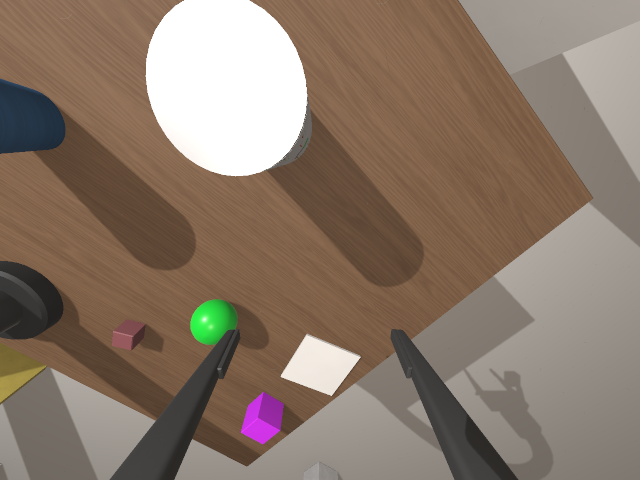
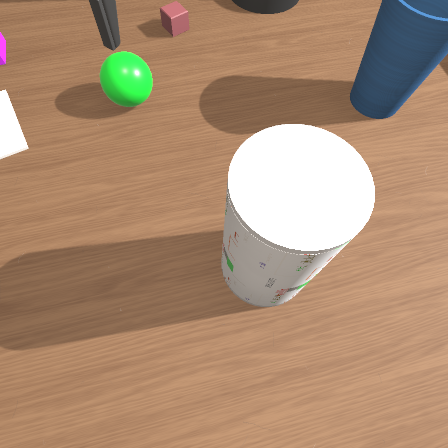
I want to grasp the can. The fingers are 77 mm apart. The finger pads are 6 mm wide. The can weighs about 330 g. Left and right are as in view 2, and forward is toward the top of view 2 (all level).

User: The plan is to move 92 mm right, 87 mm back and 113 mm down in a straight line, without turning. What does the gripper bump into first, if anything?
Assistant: The can
